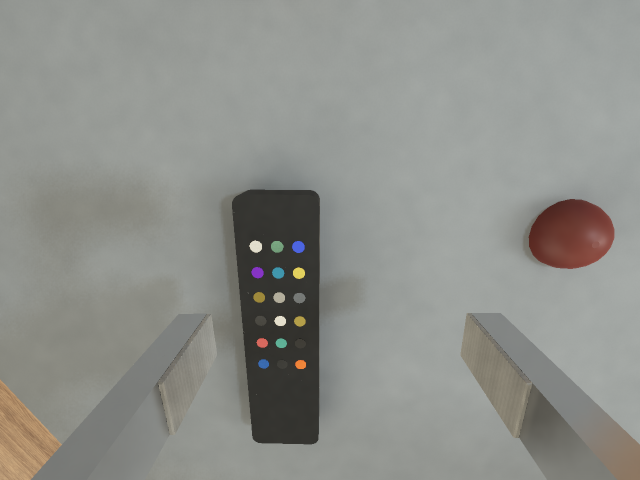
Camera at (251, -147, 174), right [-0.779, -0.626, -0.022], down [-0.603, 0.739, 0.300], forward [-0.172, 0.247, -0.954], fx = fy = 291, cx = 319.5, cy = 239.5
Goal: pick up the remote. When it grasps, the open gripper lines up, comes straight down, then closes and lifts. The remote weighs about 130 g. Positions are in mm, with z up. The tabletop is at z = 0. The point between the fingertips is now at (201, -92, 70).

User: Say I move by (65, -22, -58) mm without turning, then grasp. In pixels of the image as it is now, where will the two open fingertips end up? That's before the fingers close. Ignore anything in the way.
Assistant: (175, 179) and (362, 177)

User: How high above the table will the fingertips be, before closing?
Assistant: 12 mm

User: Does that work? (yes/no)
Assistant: no

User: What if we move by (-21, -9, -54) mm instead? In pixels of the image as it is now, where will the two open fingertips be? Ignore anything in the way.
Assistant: (284, 289) and (458, 288)

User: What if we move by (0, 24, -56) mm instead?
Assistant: (227, 304) and (392, 304)
